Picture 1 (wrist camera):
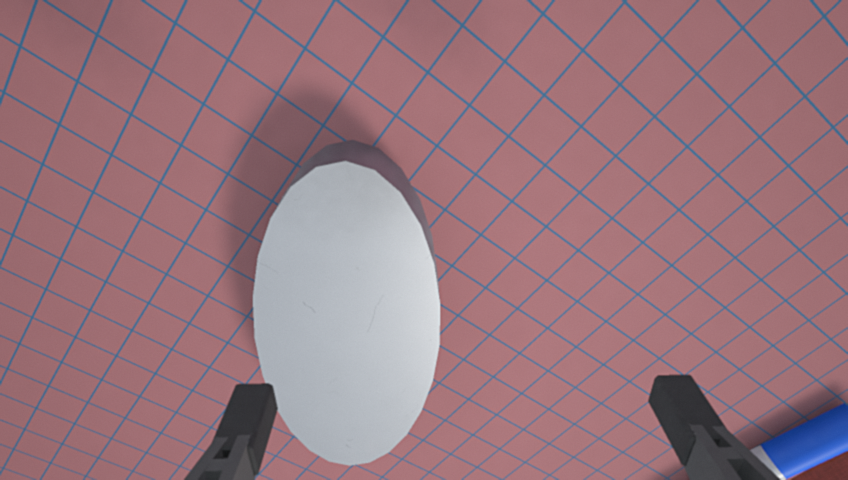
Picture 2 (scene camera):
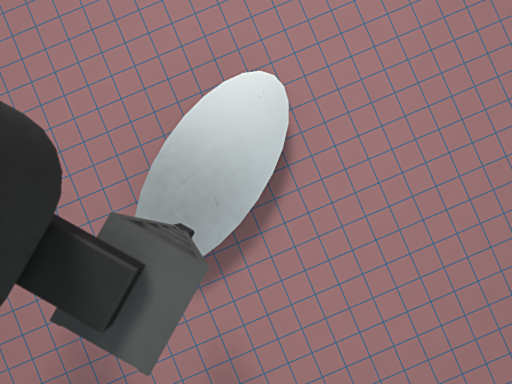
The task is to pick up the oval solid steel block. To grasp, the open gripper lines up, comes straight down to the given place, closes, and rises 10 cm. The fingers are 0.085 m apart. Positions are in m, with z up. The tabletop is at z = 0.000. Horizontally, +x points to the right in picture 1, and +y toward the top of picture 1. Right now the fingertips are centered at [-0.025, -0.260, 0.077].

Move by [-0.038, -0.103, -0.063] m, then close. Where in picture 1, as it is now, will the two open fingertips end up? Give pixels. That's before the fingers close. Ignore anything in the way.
[257, 456] and [452, 451]

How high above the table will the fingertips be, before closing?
0.013 m

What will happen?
It slips out as the fingers close.
